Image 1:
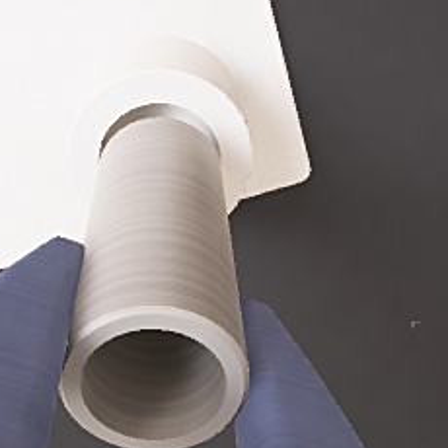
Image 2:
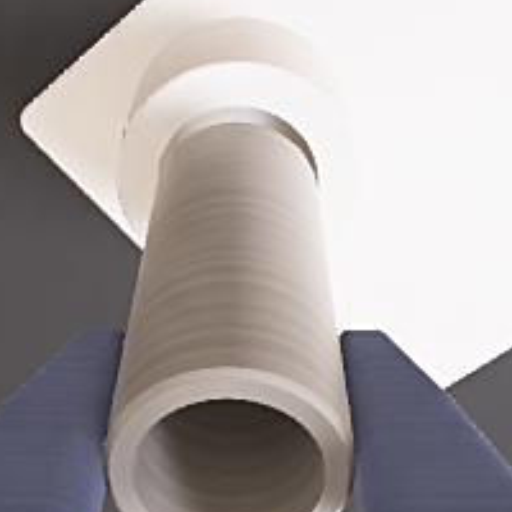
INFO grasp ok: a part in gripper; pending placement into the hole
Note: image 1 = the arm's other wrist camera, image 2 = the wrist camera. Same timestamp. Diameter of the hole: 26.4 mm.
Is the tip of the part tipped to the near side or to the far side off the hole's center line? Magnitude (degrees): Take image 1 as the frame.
0.0°

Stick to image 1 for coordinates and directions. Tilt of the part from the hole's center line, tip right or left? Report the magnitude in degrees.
0.0°
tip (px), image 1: (159, 175)
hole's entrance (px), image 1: (159, 162)
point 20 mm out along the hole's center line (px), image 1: (158, 205)
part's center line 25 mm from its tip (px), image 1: (157, 236)
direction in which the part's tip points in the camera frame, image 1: [0.02, -0.54, 0.84]
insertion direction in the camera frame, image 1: [0.02, -0.54, 0.84]
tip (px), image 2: (236, 199)
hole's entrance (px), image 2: (237, 184)
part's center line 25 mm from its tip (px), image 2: (234, 278)
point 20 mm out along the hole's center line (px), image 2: (236, 240)
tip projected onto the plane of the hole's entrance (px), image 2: (237, 183)
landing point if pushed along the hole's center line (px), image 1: (160, 163)
